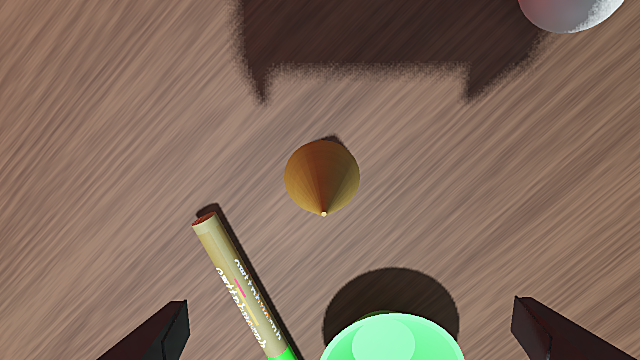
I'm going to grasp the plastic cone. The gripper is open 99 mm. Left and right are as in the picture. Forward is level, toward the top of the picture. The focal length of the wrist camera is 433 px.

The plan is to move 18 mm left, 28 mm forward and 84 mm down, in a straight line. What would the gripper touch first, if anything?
Nothing

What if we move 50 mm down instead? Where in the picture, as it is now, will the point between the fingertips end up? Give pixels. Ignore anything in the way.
(341, 247)

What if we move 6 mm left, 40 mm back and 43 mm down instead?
(328, 341)
